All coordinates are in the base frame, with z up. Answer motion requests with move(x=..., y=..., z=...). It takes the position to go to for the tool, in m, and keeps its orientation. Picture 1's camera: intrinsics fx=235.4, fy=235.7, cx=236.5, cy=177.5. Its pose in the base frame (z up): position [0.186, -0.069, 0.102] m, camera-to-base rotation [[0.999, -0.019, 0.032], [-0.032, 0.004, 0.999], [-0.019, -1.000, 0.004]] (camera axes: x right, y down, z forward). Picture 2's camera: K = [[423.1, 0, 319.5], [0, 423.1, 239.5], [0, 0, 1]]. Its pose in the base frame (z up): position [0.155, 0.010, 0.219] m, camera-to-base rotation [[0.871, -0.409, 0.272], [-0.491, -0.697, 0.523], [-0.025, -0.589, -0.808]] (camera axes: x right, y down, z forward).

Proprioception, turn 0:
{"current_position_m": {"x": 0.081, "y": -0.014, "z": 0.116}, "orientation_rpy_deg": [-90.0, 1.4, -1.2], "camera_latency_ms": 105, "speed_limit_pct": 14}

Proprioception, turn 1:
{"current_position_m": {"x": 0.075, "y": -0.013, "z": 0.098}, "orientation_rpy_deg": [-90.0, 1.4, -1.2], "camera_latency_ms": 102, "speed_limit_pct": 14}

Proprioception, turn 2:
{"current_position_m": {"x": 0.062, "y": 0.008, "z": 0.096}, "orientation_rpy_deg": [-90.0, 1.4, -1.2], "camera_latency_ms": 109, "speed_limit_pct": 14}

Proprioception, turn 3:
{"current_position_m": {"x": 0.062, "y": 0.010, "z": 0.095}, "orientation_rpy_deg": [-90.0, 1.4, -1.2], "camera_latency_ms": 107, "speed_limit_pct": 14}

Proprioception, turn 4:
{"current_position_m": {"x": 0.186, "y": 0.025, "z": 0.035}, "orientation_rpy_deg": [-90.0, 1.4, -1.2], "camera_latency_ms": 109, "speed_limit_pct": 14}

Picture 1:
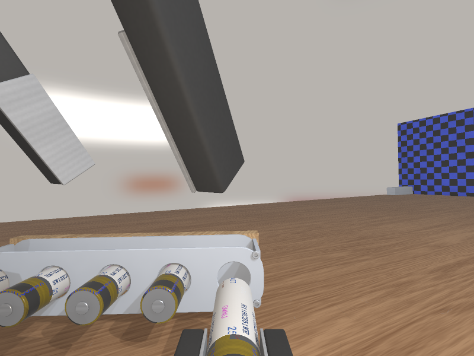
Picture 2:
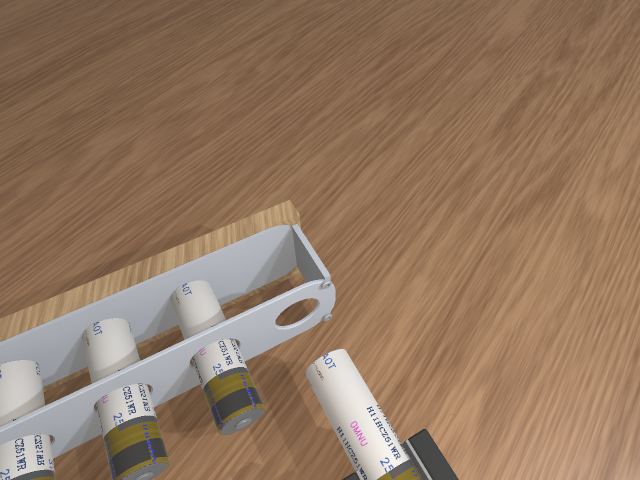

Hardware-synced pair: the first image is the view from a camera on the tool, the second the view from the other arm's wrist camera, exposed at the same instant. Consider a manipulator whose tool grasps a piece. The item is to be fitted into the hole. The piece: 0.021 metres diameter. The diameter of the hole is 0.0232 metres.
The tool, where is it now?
{"x": 0.186, "y": 0.025, "z": 0.035}
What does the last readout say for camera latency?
109 ms
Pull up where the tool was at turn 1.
{"x": 0.075, "y": -0.013, "z": 0.098}
